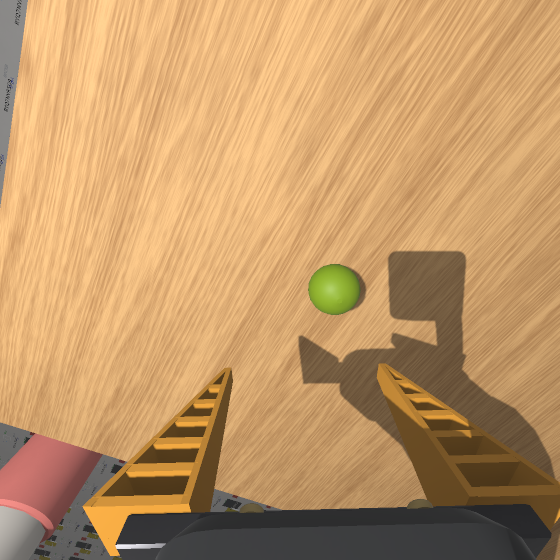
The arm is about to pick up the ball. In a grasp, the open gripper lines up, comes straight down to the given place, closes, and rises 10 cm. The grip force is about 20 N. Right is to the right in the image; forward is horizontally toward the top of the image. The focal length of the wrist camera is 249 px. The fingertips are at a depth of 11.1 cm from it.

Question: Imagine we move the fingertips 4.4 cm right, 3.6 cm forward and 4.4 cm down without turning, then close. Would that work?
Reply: No
